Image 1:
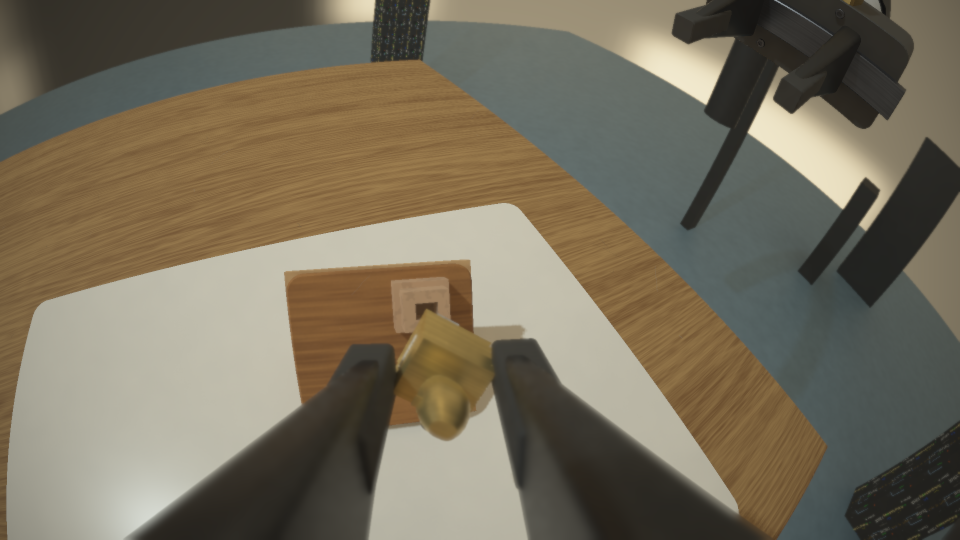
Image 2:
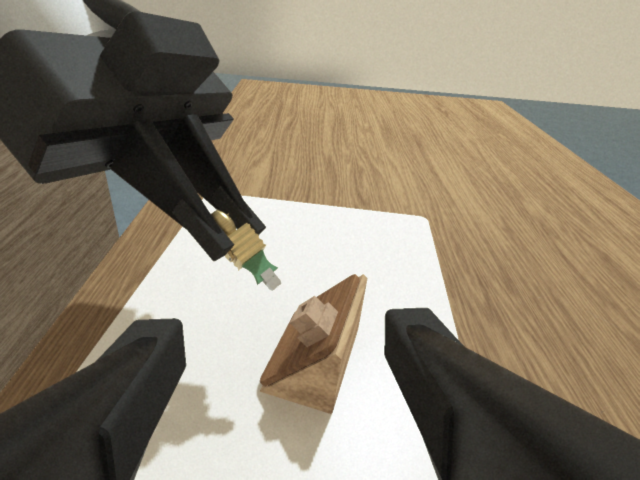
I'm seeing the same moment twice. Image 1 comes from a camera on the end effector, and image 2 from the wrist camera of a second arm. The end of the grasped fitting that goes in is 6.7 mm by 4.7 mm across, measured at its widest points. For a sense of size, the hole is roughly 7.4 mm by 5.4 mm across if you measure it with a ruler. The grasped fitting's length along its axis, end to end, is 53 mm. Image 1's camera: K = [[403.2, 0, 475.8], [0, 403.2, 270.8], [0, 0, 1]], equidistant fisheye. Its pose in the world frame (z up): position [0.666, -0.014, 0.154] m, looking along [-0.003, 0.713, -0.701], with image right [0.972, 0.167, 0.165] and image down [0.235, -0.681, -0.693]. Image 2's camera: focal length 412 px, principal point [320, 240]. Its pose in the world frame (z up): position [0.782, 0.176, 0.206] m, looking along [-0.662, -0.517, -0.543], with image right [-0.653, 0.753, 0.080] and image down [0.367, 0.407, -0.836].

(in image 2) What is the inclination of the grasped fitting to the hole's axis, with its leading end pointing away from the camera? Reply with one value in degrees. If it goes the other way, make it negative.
-13
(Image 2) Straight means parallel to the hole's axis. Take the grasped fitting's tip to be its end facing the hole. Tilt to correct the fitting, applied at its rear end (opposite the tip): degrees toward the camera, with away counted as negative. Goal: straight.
13°
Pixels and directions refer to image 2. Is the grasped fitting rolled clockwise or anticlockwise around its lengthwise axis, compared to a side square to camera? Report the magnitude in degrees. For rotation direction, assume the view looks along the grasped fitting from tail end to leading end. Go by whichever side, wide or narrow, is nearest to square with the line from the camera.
Hard to tell from this view: probably between 8° clockwise and 29° anticlockwise. I'd look again from closer, or from another side.
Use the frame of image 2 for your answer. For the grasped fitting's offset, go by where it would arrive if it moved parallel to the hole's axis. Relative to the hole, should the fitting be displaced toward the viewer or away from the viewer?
Away from the viewer
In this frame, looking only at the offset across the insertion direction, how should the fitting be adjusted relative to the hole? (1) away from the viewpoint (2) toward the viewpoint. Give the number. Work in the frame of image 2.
1
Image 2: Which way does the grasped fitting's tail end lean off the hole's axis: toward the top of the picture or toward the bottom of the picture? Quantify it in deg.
5° up
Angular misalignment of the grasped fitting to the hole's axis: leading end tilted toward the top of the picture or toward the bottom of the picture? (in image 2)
down
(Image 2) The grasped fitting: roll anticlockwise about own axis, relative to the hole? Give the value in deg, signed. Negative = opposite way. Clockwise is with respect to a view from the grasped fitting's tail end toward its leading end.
-31
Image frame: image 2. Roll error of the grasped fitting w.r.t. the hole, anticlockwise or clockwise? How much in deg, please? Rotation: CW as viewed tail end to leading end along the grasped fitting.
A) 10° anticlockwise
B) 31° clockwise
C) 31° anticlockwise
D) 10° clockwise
B
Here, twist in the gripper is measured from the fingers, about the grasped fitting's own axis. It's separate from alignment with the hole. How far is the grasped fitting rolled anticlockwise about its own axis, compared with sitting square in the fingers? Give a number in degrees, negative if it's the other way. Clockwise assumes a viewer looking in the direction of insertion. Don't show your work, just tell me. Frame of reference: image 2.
-31
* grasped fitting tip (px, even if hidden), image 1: [444, 324]
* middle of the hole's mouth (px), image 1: [427, 311]
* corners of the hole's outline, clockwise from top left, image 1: [415, 303], [437, 301], [438, 318], [416, 320]
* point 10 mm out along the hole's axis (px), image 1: [432, 317]
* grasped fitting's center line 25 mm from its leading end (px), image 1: [443, 360]
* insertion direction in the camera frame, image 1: [-0.30, -0.10, 0.95]
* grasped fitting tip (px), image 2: [277, 287]
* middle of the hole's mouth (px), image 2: [302, 309]
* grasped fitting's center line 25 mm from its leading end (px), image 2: [247, 251]
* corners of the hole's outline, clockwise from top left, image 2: [301, 306], [307, 302], [303, 311], [296, 315]
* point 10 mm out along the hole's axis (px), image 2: [289, 296]
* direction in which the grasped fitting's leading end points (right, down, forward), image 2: [0.65, 0.76, -0.04]
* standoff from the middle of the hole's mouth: 18.8 mm
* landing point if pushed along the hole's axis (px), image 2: [301, 311]
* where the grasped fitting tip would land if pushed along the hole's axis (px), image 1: [431, 311]
